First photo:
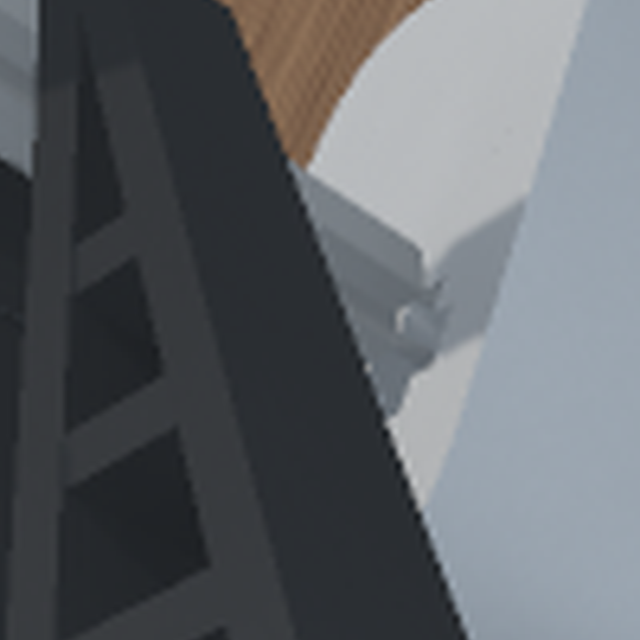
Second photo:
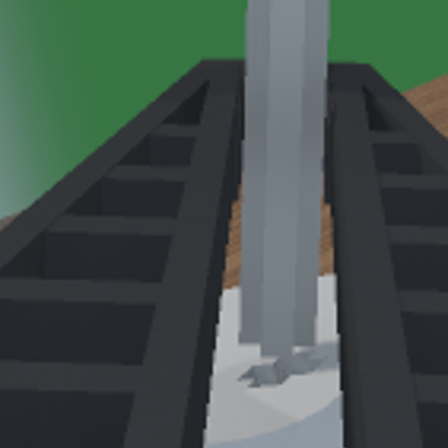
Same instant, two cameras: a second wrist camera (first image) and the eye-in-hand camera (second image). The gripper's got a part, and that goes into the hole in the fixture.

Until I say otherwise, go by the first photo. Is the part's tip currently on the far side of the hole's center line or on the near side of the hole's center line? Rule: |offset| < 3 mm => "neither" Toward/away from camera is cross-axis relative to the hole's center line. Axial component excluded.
neither

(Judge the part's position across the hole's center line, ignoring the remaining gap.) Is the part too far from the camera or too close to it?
Too far from the camera, by 2.3 mm.

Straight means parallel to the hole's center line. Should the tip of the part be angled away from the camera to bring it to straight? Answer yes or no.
no

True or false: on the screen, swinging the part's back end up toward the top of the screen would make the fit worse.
True

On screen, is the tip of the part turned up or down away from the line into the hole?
down

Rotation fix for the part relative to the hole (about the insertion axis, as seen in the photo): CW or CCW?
CW
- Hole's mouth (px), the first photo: (404,354)
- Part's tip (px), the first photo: (371,303)
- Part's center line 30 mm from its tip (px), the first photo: (63,103)
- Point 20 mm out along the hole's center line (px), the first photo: (161,227)
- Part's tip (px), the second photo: (277,337)
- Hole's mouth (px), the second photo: (281,369)
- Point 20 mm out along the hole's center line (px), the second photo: (244,219)
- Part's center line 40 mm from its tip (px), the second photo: (286,46)
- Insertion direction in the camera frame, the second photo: [0.24, 0.97, 0.01]
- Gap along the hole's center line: 3.3 mm
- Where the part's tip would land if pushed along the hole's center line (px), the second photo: (283,361)
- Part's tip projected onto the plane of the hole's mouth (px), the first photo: (409,323)

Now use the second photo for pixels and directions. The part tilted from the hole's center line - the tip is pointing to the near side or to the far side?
Far side

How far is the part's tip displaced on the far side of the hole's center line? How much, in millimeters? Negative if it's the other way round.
3.1
